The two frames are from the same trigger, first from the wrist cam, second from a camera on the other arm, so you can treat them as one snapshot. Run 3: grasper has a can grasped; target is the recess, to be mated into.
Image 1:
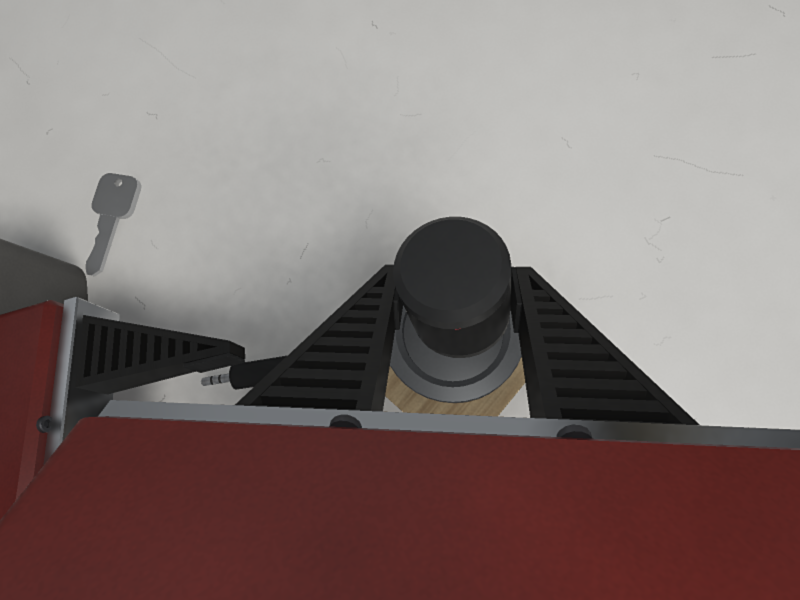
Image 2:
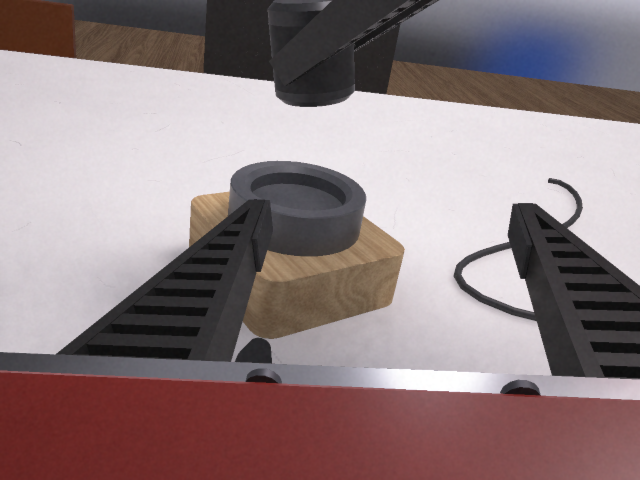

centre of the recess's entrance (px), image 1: (452, 329)
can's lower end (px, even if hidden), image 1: (460, 313)
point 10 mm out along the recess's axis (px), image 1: (450, 324)
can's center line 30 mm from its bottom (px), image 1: (450, 263)
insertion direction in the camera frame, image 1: [0.14, 0.21, 0.97]
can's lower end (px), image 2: (315, 97)
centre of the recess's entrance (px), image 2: (299, 186)
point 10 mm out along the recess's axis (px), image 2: (303, 159)
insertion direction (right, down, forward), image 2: [-0.15, 0.87, 0.46]
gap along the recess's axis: 30 mm
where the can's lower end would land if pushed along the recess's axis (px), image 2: (303, 183)
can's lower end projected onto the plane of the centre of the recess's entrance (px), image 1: (462, 330)
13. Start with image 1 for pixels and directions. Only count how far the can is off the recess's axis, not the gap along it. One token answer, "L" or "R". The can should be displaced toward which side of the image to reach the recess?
L
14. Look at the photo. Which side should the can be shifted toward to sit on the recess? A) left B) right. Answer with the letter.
A
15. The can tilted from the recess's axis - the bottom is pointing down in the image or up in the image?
down
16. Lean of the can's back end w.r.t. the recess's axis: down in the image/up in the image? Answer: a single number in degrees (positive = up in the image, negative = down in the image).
11
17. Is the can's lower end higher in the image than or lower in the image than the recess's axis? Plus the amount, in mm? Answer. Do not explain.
0 mm
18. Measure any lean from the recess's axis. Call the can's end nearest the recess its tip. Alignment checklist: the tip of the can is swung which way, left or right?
right
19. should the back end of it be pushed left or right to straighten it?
right
